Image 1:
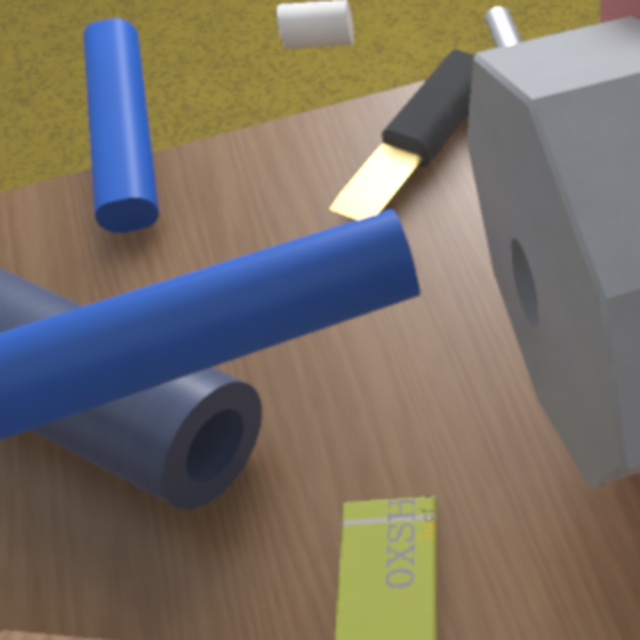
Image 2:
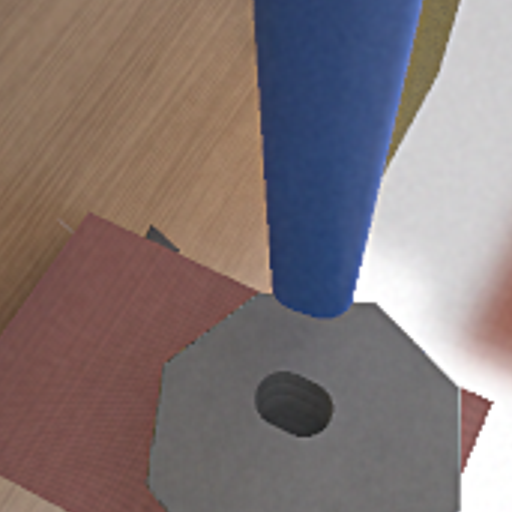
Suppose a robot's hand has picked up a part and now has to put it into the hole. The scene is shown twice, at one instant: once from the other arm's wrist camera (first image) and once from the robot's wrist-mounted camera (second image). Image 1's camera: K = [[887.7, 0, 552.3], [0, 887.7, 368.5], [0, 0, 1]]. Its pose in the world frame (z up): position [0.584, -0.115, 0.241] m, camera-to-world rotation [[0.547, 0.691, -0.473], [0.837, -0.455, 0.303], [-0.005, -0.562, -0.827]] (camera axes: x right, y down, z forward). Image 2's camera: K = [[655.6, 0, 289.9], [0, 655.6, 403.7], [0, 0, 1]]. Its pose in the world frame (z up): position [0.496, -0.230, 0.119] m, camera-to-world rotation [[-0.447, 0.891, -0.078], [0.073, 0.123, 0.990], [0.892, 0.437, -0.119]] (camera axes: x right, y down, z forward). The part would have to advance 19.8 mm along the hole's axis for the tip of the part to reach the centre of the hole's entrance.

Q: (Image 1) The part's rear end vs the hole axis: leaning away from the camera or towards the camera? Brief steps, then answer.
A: If it were straight, the part would be seen about 86° from end-on
It's seen about 83° from end-on
Its rear end leans 86 - 83 = 3° towards the camera, so its leading end points away from the camera
Answer: towards

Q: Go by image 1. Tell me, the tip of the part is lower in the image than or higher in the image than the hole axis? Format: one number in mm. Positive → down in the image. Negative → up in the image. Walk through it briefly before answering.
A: Leading end at (405, 253), hole at (524, 285)
Gap along the axis ≈ 19.8 mm
Pushed straight in, it lands at (490, 229)
Its miss has a component of 62.4 px up in the image
Scale that way ≈ 4.67 px/mm
Offset = 62.4 / 4.67 = 13.4 mm
Answer: -13.4

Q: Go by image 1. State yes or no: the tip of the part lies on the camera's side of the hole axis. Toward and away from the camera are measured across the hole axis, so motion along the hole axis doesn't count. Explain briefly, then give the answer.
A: Image 1: leading end at (405, 253), hole at (524, 285)
Image 2: leading end at (313, 286), hole at (293, 403)
Let g be the gap along the axis, d the offset away from image 1's camera, and s the offset downward in image 1
s ≈ -13.4 mm
In image 1 it looks 23.3 mm out along the axis: 0.98 g + 0.19 d + 0.01 s = 23.3
In image 2 it looks 29.7 mm out along the axis: 0.31 g + 0.84 d - 0.45 s = 29.7
Solving: g = 19.9 mm, d = 20.8 mm
Answer: no

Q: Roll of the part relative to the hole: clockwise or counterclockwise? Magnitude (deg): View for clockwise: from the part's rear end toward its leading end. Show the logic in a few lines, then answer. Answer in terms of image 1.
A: Across its leading end, its midline runs from (397, 216) to (413, 287)
Matched to the hole, that would run from (399, 220) to (412, 283)
So it's rolled about 6° counterclockwise
Answer: counterclockwise, 6 degrees

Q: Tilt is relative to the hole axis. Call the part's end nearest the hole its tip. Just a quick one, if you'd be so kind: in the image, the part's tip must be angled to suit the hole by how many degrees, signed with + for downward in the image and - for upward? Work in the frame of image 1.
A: +3°

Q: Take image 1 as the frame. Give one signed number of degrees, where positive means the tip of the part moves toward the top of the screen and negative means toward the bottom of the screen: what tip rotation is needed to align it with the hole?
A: -3
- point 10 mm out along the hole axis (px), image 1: (478, 298)
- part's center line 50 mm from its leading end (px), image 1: (179, 328)
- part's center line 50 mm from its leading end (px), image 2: (322, 165)
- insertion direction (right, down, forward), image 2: [-0.02, 0.31, 0.95]
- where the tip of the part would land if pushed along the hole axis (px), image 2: (309, 320)

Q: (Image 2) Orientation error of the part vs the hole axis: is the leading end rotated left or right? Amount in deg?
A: right, 1 degree

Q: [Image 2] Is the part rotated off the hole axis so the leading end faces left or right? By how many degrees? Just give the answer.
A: right, 1 degree

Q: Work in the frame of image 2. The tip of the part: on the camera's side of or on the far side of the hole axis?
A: far side
